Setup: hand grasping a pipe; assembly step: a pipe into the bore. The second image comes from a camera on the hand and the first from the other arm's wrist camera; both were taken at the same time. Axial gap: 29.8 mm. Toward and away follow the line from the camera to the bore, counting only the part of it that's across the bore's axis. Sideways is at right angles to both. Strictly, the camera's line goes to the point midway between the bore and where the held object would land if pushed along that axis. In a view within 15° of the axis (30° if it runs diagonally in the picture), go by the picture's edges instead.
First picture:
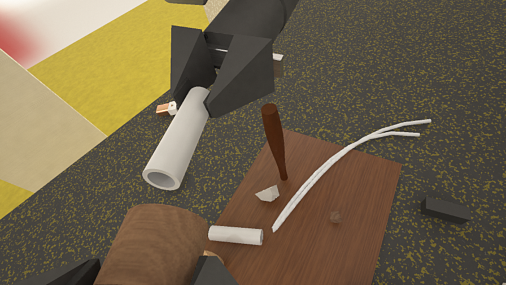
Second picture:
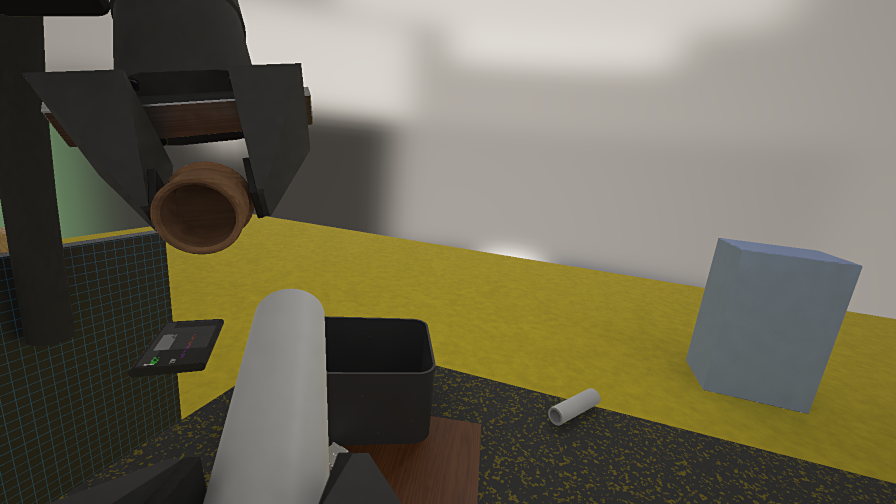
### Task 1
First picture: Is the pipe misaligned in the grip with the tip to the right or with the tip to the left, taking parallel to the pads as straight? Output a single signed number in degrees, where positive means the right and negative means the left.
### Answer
+17
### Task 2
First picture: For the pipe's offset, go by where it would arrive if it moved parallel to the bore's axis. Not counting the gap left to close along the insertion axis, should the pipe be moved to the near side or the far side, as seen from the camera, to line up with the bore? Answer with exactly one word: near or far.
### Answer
near
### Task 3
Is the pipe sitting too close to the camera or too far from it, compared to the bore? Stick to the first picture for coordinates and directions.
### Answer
Too far
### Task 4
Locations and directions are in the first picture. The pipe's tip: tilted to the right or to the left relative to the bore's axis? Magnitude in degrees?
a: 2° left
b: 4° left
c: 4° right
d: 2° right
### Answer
b
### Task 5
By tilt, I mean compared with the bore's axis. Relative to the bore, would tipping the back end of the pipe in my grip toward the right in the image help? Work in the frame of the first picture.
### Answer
No
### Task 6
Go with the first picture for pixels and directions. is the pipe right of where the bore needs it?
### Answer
no
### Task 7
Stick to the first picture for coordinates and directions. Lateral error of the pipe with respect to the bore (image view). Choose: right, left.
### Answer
Left
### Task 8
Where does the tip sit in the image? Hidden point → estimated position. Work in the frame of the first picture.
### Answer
[161, 180]
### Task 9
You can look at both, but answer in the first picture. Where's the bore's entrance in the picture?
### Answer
[169, 221]
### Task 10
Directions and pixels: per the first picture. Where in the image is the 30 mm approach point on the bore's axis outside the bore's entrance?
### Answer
[193, 148]
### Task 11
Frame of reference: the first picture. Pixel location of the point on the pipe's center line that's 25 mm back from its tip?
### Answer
[179, 143]
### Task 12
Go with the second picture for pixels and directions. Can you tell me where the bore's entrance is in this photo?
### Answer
[198, 217]
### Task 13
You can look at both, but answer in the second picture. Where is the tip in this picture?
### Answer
[290, 317]
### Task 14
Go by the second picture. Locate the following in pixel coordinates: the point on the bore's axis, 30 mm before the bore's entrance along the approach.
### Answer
[172, 251]
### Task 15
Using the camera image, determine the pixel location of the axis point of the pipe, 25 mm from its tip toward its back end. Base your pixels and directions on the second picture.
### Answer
[283, 375]
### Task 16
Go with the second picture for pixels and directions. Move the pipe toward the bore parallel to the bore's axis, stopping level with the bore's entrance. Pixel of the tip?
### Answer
[290, 275]
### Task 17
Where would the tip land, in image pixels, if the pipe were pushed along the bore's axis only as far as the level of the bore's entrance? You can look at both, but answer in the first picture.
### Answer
[135, 242]
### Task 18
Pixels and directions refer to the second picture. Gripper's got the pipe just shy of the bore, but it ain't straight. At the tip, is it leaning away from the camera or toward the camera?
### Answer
Toward
